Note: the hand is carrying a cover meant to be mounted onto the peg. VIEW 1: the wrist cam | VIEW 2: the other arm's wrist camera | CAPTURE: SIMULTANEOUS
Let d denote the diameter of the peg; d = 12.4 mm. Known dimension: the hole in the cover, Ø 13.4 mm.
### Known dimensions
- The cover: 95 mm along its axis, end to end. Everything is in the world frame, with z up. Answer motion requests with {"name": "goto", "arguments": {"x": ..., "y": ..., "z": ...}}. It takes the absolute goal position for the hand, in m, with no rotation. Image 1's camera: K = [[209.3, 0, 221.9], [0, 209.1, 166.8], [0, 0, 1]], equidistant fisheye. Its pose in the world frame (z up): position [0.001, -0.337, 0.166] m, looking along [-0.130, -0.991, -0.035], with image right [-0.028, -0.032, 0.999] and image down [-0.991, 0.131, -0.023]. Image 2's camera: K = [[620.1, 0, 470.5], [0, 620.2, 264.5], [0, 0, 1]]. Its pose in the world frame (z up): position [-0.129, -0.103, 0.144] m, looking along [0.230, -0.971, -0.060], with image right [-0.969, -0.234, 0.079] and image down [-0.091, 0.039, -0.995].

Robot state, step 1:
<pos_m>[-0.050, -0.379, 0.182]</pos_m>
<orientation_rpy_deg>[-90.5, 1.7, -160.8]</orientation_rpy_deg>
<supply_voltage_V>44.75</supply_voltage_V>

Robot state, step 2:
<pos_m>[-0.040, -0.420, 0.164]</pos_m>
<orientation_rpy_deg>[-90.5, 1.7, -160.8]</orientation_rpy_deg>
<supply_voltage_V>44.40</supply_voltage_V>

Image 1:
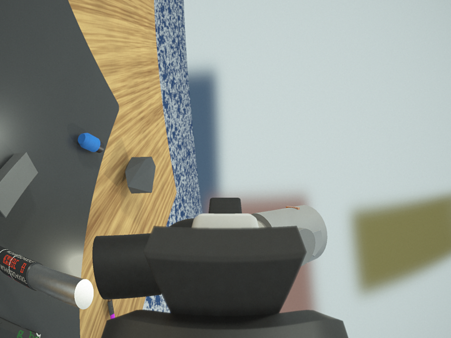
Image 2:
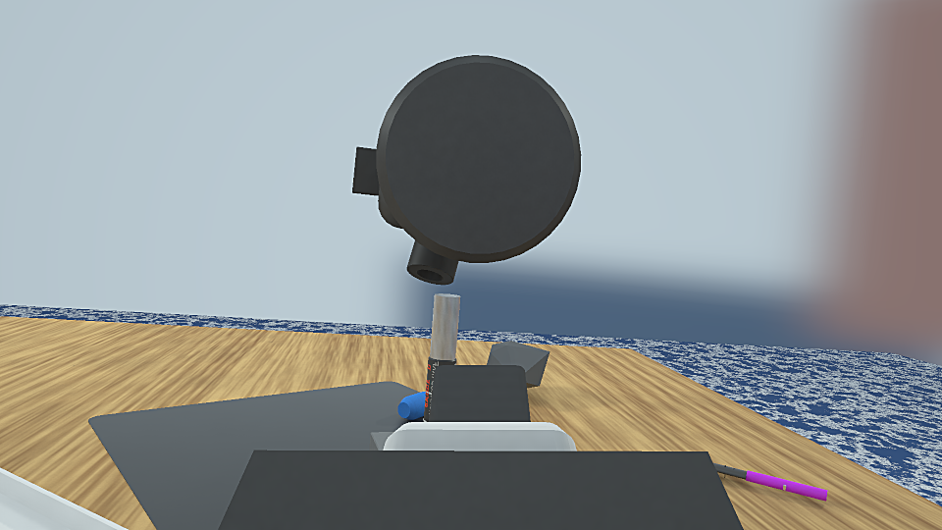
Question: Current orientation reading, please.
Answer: [-90.5, 1.7, -160.8]

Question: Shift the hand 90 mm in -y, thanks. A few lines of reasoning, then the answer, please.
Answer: Now at [-0.040, -0.420, 0.164]
Move by [0.000, -0.090, 0.000]
x: -0.040 + 0.000 = -0.040
y: -0.420 - 0.090 = -0.510
z: 0.164 + 0.000 = 0.164
Answer: {"name": "goto", "arguments": {"x": -0.040, "y": -0.510, "z": 0.164}}
